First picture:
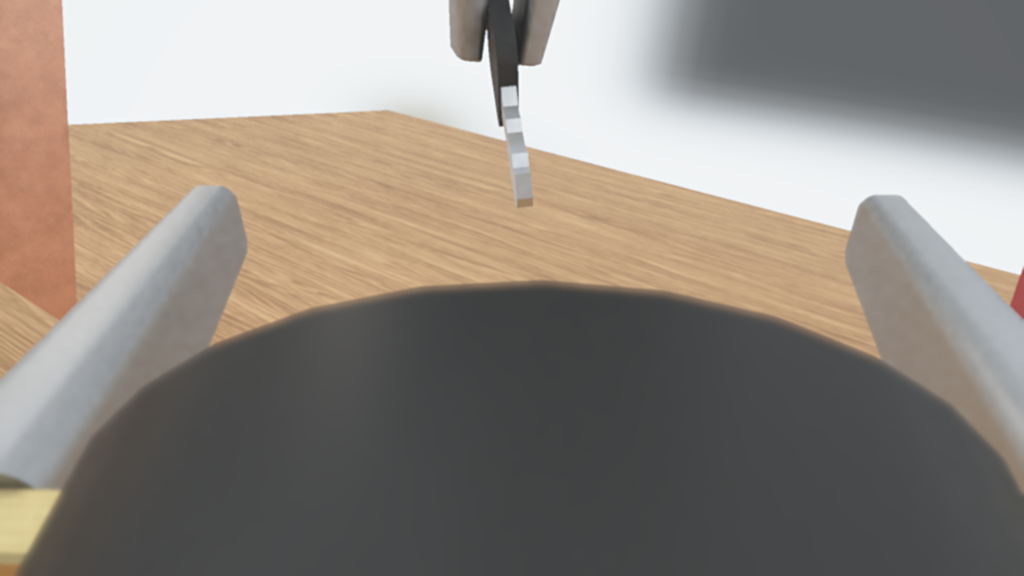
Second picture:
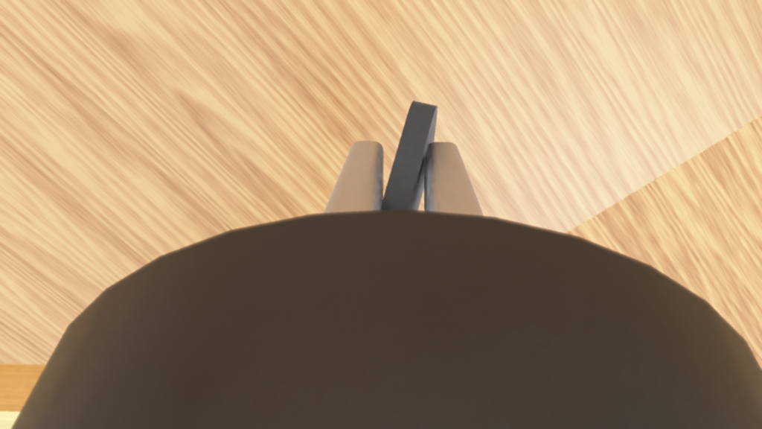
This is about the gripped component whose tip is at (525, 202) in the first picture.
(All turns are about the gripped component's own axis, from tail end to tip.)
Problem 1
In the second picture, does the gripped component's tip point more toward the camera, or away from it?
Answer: away

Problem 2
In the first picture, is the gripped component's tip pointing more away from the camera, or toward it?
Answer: toward

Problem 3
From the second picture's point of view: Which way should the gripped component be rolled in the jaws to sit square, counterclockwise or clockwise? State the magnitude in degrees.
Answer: counterclockwise, 14°

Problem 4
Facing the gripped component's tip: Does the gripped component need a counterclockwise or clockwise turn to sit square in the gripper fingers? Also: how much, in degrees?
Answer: clockwise, 14°
